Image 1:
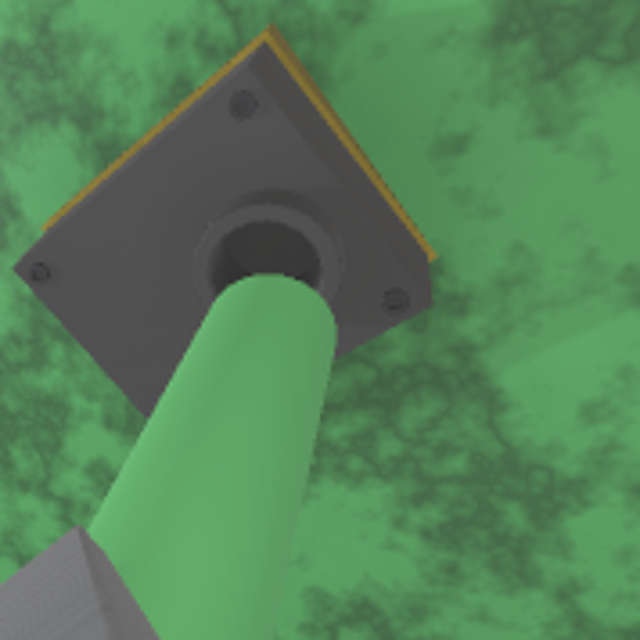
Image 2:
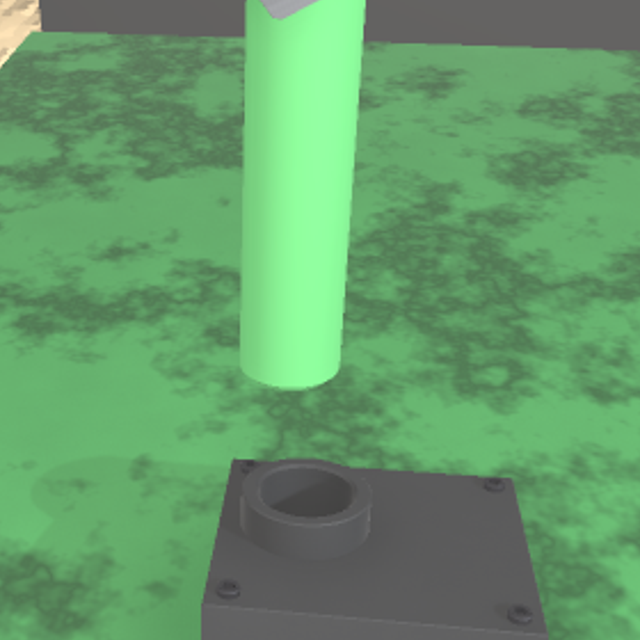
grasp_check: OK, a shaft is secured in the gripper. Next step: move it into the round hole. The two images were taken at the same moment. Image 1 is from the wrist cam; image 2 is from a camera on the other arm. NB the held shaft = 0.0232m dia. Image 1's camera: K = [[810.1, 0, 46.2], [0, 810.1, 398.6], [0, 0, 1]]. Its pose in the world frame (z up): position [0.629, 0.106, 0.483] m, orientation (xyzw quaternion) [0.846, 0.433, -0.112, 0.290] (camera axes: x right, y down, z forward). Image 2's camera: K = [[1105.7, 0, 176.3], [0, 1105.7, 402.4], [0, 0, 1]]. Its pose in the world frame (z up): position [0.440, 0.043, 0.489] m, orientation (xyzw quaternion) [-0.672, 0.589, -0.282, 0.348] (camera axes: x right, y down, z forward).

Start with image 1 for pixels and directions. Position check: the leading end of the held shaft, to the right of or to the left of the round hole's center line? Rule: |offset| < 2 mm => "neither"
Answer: right
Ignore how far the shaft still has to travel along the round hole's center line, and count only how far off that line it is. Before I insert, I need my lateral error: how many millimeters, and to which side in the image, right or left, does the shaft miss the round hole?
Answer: 4 mm, right
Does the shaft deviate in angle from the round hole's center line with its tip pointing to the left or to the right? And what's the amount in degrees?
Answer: 3 degrees right
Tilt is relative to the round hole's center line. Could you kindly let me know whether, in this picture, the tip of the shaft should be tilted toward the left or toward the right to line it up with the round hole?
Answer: The tip should be tilted toward the left.
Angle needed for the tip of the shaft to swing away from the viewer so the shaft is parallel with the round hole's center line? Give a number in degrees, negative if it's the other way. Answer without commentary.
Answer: -2
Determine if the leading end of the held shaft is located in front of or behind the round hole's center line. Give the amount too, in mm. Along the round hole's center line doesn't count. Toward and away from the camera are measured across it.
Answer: 4 mm in front
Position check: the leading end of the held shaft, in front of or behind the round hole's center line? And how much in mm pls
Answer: 4 mm in front
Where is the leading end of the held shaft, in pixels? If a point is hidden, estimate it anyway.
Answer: (271, 330)
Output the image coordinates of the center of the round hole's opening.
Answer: (264, 275)
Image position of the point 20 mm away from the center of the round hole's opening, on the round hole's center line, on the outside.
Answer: (252, 315)
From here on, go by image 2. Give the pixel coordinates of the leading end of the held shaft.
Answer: (289, 370)
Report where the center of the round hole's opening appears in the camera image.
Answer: (306, 489)
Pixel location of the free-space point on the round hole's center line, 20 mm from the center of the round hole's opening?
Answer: (310, 417)
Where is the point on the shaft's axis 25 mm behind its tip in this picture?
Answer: (293, 272)
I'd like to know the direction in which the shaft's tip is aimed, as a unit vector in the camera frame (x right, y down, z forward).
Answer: [0.01, 0.86, 0.51]
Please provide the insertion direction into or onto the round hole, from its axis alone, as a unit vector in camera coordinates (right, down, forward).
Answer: [0.00, 0.89, 0.46]
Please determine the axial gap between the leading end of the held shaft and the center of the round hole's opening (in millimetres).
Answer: 32
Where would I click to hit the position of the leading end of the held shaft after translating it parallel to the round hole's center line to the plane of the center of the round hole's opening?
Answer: (283, 486)
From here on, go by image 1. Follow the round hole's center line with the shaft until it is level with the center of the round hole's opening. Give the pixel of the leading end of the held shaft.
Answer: (288, 263)
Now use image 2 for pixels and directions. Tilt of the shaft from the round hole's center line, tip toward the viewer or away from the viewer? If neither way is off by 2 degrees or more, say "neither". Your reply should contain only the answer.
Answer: away
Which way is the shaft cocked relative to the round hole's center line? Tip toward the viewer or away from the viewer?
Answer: away
